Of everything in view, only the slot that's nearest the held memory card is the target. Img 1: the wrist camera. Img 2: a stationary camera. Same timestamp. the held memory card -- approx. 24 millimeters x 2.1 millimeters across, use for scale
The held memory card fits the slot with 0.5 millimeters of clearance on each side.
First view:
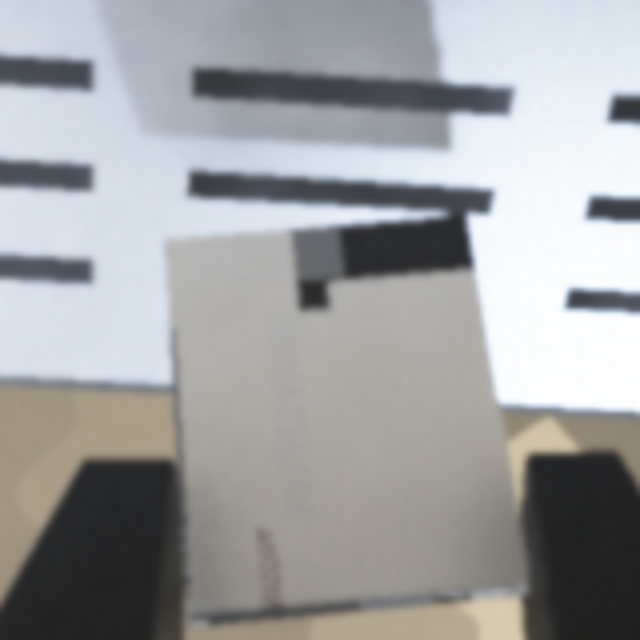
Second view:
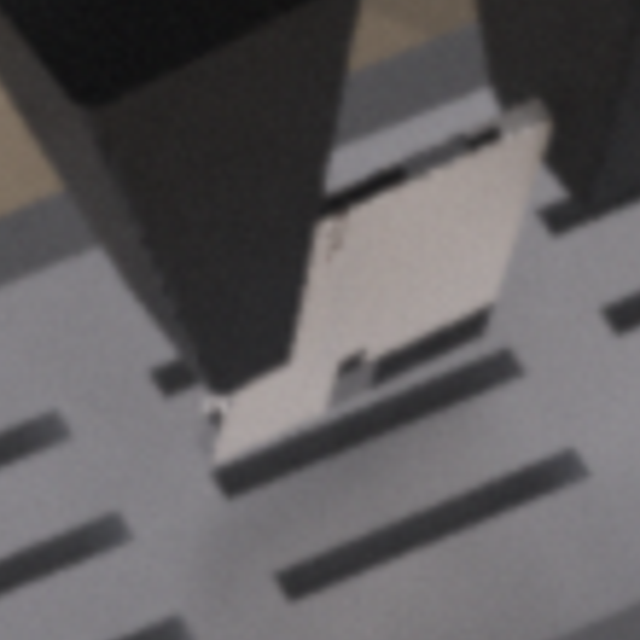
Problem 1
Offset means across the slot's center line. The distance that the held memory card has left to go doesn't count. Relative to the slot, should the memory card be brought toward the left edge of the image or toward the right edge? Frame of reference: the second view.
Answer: It should be brought toward the right edge.
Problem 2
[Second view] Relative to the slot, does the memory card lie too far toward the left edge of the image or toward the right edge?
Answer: It lies too far toward the left edge.
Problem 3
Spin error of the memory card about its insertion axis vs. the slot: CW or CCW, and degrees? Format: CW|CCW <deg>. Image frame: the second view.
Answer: CCW 6
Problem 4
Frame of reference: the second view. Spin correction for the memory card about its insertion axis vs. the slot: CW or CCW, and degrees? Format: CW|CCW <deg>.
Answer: CW 6
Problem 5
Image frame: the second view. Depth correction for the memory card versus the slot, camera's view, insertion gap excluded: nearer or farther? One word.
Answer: farther
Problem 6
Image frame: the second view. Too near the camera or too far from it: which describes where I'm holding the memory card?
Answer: Too near the camera.
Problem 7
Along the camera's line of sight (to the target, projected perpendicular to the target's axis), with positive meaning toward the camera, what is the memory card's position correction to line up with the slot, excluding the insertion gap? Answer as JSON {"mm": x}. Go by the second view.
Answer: {"mm": -1}
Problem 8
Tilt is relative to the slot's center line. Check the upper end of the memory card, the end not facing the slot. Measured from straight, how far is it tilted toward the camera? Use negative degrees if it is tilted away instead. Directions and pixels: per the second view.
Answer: 8°
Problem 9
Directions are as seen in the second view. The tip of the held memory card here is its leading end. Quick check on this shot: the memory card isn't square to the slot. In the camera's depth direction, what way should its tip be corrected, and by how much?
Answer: Toward the camera, 8°
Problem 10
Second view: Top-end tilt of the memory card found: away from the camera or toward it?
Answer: The top end is tilted 8° toward the camera.
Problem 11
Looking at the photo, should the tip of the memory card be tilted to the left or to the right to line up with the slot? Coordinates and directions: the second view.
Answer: To the right.
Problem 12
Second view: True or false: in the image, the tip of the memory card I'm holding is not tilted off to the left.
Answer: False
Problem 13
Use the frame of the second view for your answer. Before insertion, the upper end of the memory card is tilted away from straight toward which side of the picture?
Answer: Right
